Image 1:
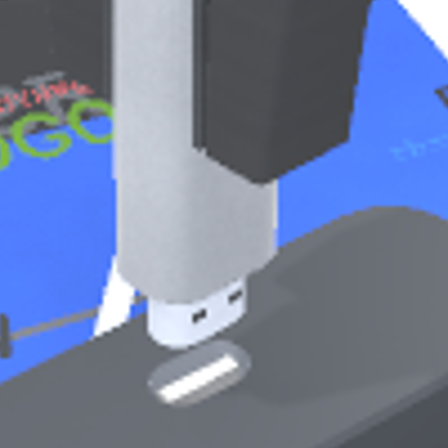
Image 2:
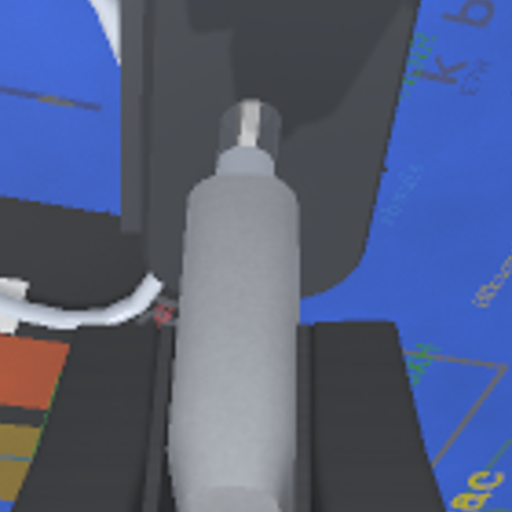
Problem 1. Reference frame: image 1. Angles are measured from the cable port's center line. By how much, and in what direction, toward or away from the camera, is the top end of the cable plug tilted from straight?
7° away from the camera
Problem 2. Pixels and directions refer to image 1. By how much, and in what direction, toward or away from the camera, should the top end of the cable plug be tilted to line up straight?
7° toward the camera
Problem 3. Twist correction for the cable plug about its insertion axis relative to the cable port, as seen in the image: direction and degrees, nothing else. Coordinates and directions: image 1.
clockwise 7°
